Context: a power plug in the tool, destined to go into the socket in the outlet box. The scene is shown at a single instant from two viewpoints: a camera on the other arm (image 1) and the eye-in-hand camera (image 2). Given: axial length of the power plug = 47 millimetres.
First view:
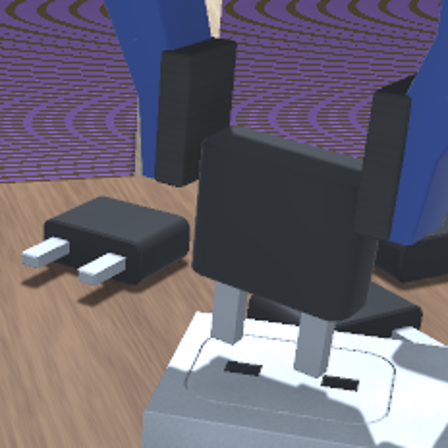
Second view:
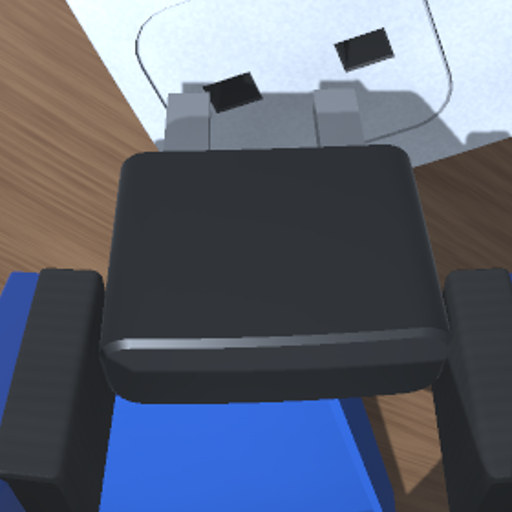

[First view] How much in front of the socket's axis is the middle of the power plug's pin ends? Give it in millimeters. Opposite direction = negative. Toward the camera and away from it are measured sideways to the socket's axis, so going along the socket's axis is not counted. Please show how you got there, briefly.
The first view: tip at x=267, y=355, socket at x=291, y=375
The second view: tip at x=261, y=99, socket at x=297, y=72
Let g be the gap along the axis, d the offset away from the first view's camera, and s the offset to the right in the first view
s ≈ -5.9 mm
In the first view it looks 4.0 mm out along the axis: 0.89 g + 0.46 d + 0.01 s = 4.0
In the second view it looks 3.9 mm out along the axis: 0.58 g - 0.74 d - 0.33 s = 3.9
Solving: g = 4.2 mm, d = 0.7 mm
Answer: -0.7
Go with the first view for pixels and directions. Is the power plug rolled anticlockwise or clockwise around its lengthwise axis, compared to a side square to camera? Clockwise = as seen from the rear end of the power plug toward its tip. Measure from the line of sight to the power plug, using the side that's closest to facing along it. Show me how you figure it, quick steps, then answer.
Across its tip, its midline runs from x=214, y=334 to x=322, y=376
Square to the camera, that would run from x=204, y=347 to x=330, y=362
So it's rolled about 27° clockwise
Answer: Clockwise
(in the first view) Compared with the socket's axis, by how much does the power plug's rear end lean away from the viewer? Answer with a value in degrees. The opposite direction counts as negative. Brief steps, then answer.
Tip at x=267, y=355
30 mm back along its center line: x=283, y=233
If it were straight, that would be at x=282, y=229
The difference has a component of 3.8 px toward the viewer
At about 1.68 px/mm, that's 3.8 / 1.68 = 2.3 mm
Its rear end leans asin(2.3 / 30) = 4° that way, so its tip points away from the viewer
Answer: -4
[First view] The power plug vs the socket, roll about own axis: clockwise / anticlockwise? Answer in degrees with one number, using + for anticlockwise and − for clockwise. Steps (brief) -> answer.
Across its tip, its midline runs from x=214, y=334 to x=322, y=376
Matched to the socket, that would run from x=205, y=344 to x=329, y=365
So it's rolled about 22° clockwise
Answer: -22
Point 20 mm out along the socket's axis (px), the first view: x=302, y=294
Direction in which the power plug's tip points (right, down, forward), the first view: [0.00, 0.80, 0.60]
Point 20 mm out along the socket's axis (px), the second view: x=301, y=157
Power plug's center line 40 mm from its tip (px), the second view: x=273, y=321
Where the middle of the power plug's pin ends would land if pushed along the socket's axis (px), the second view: x=261, y=83
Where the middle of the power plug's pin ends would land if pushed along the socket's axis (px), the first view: x=265, y=371
